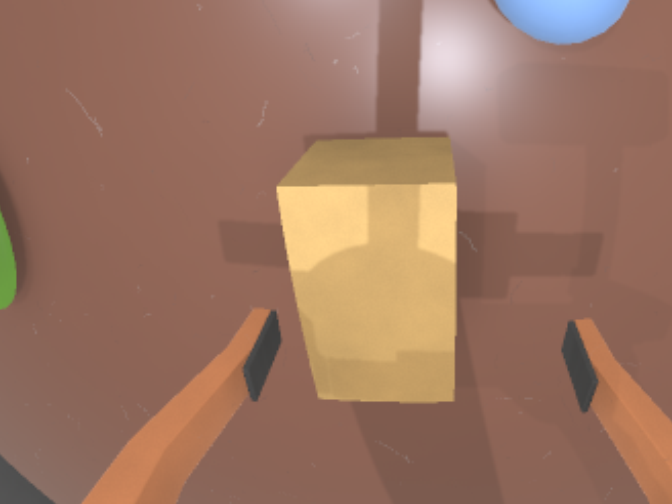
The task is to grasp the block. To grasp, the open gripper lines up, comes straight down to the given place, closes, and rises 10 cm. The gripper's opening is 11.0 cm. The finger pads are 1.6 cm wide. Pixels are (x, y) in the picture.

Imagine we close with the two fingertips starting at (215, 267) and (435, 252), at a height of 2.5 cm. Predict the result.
A finger hits the block on the way in.
